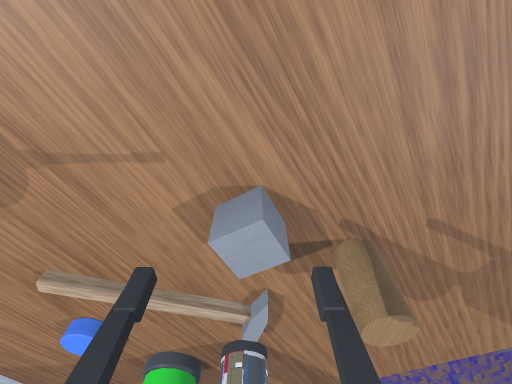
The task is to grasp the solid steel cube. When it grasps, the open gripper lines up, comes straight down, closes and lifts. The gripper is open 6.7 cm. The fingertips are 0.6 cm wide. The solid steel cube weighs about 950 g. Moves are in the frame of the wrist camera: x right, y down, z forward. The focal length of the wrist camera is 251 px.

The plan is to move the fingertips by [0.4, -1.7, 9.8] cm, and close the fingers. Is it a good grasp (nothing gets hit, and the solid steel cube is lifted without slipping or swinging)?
No.

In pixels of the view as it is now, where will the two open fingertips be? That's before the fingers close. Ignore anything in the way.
[208, 213] and [290, 213]
